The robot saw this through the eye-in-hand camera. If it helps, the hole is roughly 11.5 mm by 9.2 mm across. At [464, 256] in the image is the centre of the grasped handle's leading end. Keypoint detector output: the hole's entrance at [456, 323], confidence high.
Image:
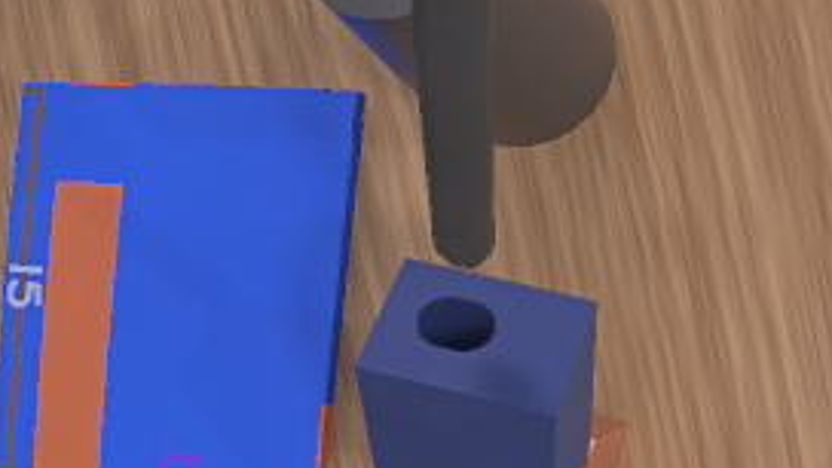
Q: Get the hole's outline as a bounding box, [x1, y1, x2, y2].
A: [416, 296, 496, 351]
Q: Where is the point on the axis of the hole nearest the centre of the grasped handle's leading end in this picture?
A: [450, 253]
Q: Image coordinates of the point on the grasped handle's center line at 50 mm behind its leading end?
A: [451, 21]
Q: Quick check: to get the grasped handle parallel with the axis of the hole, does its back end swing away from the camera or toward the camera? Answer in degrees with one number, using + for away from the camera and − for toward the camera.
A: 12
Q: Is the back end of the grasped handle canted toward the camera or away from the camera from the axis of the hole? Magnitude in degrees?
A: Toward, 12°
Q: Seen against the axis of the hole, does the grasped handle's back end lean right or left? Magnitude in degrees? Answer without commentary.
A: 0°
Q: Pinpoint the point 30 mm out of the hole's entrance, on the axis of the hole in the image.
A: [443, 175]
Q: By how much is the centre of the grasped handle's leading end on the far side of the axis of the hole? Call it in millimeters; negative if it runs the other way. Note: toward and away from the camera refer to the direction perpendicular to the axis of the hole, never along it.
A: -1
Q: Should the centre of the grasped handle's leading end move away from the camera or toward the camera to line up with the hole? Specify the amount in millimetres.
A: Away, 1 mm
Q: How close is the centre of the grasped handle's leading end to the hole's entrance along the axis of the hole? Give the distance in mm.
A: 15 mm
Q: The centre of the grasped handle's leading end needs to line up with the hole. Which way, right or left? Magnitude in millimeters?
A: Left, 2 mm
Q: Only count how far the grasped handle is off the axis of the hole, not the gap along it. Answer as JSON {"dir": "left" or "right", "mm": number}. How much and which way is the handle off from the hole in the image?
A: {"dir": "right", "mm": 2}
